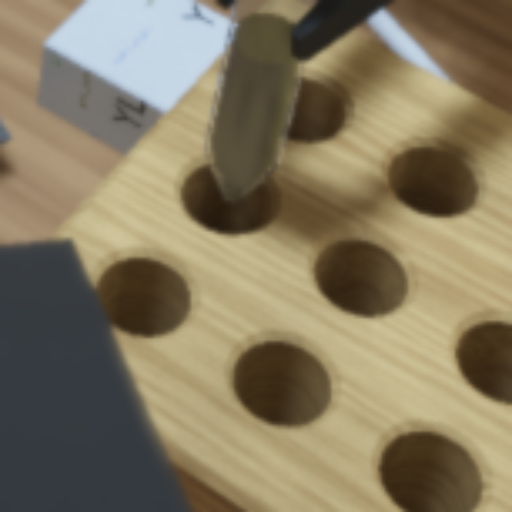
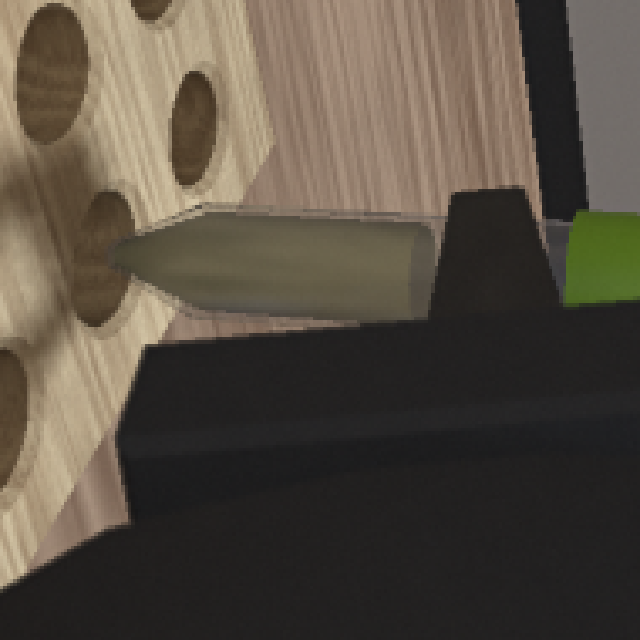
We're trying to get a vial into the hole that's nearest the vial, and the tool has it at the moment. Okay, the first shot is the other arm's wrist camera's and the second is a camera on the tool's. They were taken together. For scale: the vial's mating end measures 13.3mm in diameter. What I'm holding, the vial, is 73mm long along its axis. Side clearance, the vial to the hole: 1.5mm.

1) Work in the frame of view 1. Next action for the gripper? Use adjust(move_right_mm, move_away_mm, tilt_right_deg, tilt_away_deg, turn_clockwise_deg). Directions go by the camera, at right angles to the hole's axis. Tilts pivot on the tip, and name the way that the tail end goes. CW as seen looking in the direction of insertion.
adjust(-0.8, 0.1, 0, 0, 0)
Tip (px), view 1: [232, 194]
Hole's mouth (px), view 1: [227, 193]
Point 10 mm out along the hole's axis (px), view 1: [236, 157]
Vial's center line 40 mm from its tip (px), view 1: [268, 39]
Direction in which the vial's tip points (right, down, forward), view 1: [-0.05, 0.72, 0.69]
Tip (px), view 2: [112, 254]
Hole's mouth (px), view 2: [113, 258]
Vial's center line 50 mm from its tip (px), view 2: [506, 280]
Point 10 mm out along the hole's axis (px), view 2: [186, 263]
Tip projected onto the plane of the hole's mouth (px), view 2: [111, 254]
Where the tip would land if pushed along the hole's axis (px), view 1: [231, 195]
